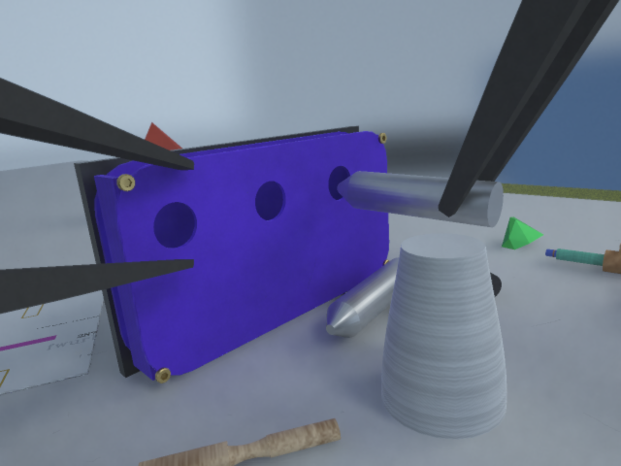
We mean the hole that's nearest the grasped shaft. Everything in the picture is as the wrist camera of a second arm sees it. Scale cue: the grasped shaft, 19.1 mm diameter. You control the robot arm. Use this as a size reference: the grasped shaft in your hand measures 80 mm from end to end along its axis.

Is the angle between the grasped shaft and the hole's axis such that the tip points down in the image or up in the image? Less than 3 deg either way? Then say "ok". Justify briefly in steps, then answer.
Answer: Tip at (340, 187)
50 mm back along its center line: (428, 197)
If it were straight, that would be at (423, 195)
The difference has a component of 1.6 px down in the image
At about 2.22 px/mm, that's 1.6 / 2.22 = 0.7 mm
Its tail end leans asin(0.7 / 50) = 1° that way, so its tip points up in the image
Answer: ok

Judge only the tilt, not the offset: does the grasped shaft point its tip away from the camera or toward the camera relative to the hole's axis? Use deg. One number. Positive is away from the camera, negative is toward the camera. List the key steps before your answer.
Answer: Tip at (340, 187)
50 mm back along its center line: (428, 197)
If it were straight, that would be at (423, 195)
The difference has a component of 5.5 px away from the camera
At about 1.14 px/mm, that's 5.5 / 1.14 = 4.8 mm
Its tail end leans asin(4.8 / 50) = 6° that way, so its tip points toward the camera
Answer: -6

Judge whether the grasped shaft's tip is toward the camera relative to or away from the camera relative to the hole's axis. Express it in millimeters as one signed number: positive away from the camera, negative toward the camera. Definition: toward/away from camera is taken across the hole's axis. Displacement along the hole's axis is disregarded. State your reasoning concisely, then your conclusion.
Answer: Tip at (340, 187), hole at (340, 183)
Gap along the axis ≈ 9.8 mm
Pushed straight in, it lands at (326, 186)
Its miss has a component of 13.1 px toward the camera
Scale that way ≈ 1.21 px/mm
Offset = 13.1 / 1.21 = 10.8 mm
Answer: -10.8

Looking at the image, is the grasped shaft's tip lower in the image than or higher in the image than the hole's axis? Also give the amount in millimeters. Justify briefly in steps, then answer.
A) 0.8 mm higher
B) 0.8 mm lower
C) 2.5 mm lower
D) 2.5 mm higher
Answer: Tip at (340, 187), hole at (340, 183)
Gap along the axis ≈ 9.8 mm
Pushed straight in, it lands at (326, 186)
Its miss has a component of 4.6 px down in the image
Scale that way ≈ 1.82 px/mm
Offset = 4.6 / 1.82 = 2.5 mm
Answer: C

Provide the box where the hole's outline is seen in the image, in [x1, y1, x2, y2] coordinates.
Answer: [328, 165, 351, 200]

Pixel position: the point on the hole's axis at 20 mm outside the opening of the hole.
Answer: (368, 185)

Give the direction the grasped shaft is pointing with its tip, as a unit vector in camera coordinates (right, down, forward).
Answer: [-0.77, -0.15, 0.62]
